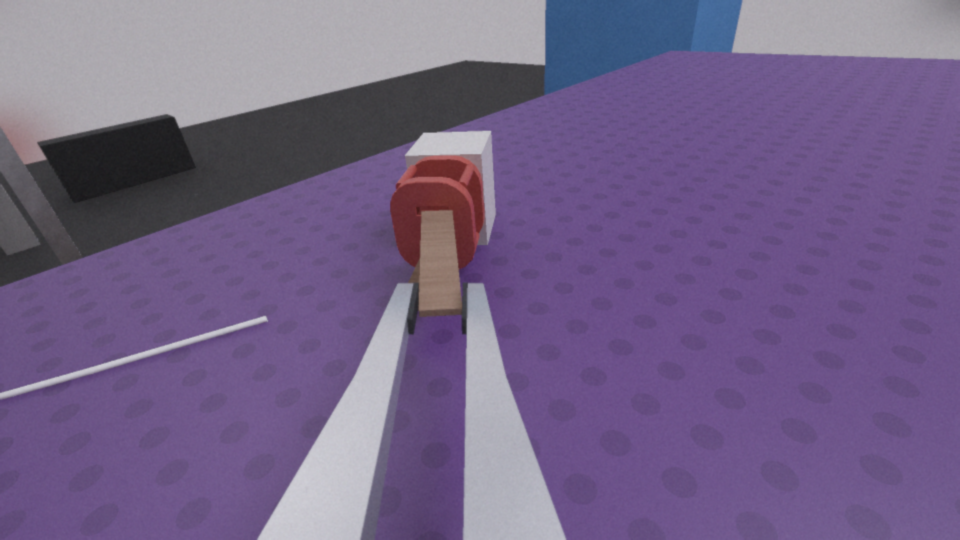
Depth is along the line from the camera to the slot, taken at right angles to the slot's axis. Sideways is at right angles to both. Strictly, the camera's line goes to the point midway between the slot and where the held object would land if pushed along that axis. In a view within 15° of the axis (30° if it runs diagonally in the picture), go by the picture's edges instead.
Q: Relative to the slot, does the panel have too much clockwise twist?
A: Yes.
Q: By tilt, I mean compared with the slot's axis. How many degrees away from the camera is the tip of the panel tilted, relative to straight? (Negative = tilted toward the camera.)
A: 7°
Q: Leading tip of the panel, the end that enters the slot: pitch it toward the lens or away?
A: Toward the lens
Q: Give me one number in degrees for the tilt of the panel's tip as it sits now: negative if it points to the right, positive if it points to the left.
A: +12°
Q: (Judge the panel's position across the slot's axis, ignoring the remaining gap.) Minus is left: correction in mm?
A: -2.9 mm
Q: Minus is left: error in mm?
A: 2.9 mm
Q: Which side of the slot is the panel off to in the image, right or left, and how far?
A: Right, 2.9 mm
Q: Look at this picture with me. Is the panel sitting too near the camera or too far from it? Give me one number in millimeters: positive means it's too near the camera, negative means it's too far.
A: +2.1 mm
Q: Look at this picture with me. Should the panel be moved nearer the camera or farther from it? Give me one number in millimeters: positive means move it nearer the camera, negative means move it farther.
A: -2.1 mm
